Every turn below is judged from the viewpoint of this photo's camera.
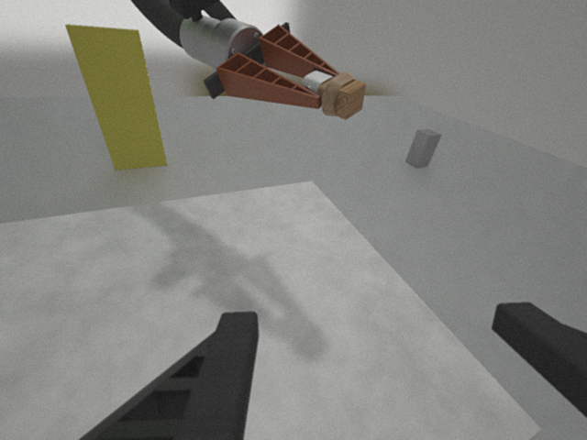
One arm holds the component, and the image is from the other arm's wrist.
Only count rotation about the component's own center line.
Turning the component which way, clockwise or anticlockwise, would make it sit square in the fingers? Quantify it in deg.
Anticlockwise, 11 degrees
